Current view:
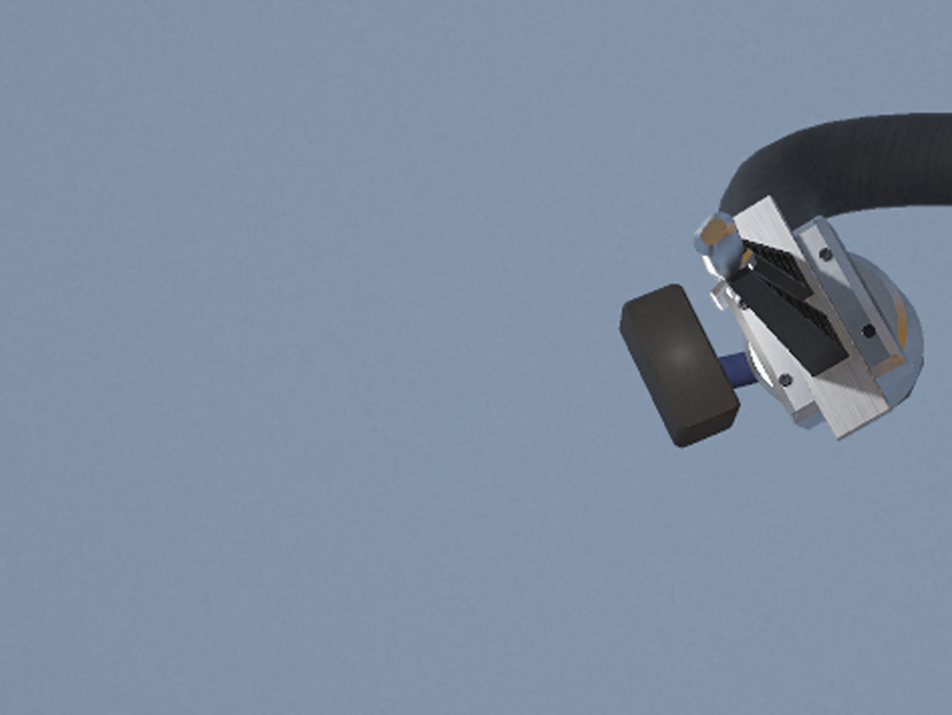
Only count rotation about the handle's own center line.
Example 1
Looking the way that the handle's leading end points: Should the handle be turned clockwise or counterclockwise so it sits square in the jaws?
Counterclockwise
